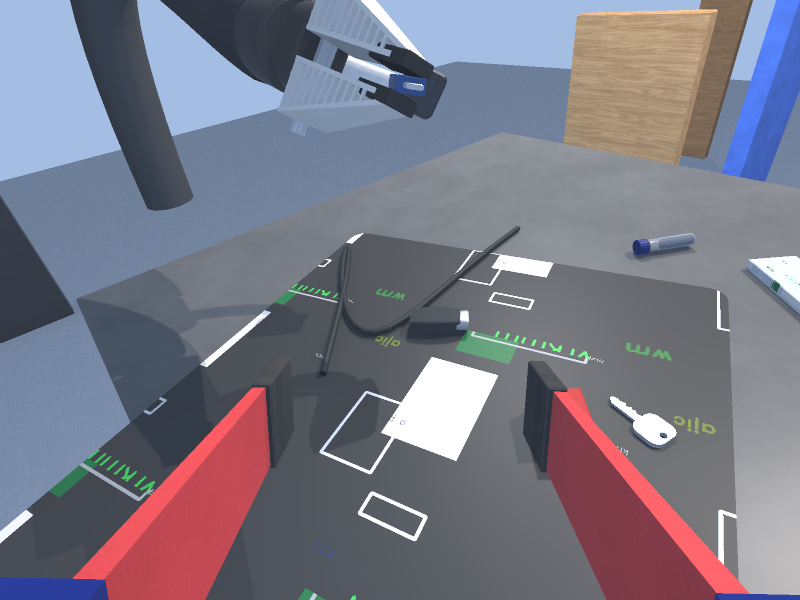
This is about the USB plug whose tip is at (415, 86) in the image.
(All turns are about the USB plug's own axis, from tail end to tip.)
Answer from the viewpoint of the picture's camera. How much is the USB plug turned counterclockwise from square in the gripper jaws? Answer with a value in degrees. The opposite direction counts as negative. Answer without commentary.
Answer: 19
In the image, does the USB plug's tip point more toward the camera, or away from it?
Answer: toward
